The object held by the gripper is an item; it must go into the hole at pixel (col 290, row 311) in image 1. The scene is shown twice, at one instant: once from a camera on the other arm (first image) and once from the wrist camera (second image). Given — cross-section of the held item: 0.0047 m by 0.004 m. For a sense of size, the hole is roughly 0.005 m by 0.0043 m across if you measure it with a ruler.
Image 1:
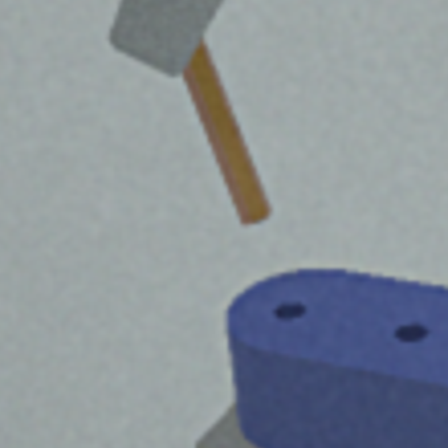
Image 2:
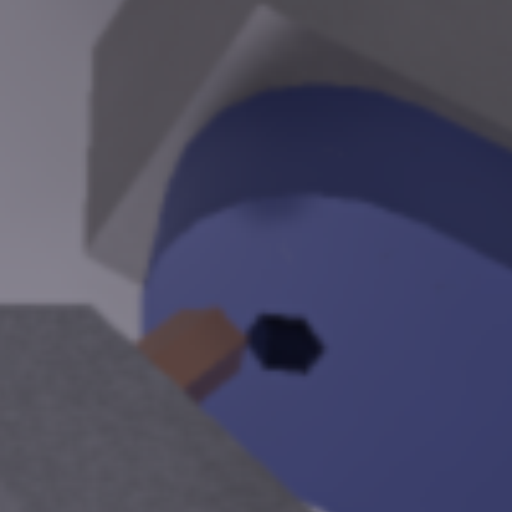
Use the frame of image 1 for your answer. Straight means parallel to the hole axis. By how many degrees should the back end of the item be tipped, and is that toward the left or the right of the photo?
15°, toward the right.
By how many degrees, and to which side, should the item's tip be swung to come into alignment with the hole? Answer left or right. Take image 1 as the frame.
15 degrees, left
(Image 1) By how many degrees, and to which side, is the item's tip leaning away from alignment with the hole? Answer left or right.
15 degrees, right
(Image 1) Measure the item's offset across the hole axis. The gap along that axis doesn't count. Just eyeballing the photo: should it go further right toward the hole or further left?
It should go further right.
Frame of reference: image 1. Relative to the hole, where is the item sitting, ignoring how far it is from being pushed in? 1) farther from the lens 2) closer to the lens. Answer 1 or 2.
1
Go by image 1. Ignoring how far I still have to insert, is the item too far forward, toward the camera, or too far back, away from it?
It's too far back.
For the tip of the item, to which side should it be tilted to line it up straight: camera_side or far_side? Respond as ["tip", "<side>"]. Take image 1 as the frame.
["tip", "far_side"]
